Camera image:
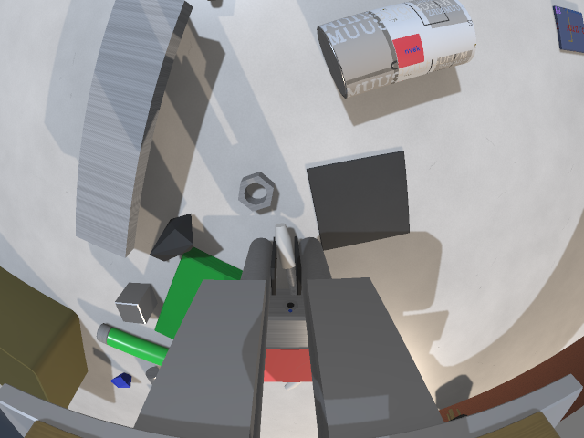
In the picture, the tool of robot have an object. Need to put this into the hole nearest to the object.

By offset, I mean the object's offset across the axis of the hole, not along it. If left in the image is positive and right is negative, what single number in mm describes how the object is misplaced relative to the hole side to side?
-2.3 mm
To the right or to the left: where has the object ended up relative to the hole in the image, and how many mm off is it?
To the right, 2.3 mm
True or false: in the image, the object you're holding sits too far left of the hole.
False
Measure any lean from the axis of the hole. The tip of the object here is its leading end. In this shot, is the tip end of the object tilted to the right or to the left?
It's tilted to the right.
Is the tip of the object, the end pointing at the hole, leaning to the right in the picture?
Yes
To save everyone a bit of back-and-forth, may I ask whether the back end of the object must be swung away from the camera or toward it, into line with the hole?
Toward
